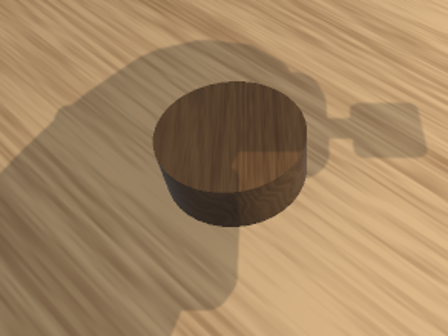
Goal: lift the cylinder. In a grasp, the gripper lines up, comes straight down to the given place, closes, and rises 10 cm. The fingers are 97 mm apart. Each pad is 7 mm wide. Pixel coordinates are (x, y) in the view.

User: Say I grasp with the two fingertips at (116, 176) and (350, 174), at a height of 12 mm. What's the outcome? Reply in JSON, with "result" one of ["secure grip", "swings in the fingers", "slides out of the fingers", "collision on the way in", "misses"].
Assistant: {"result": "secure grip"}
